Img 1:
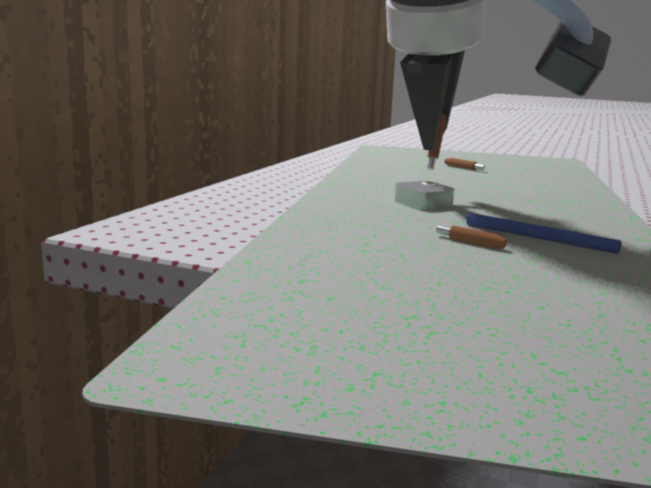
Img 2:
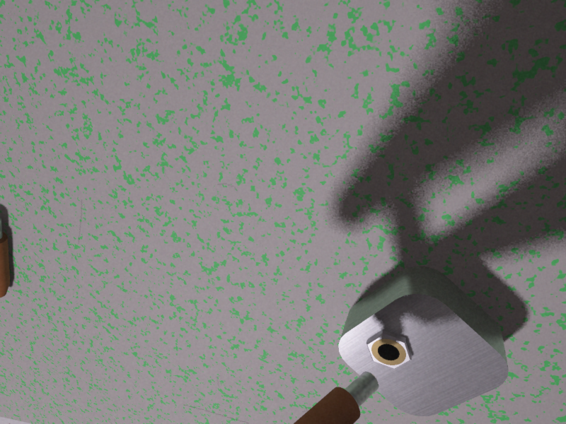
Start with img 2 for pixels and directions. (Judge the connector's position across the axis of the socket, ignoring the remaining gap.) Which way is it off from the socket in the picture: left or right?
Left
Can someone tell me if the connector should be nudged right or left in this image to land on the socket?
It should be nudged right.
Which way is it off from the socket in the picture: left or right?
Left
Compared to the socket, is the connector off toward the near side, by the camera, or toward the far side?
Toward the far side, 1.8 mm.
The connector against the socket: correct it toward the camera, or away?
toward the camera
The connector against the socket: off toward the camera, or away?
away
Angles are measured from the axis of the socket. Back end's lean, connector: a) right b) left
b
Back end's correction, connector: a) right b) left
a
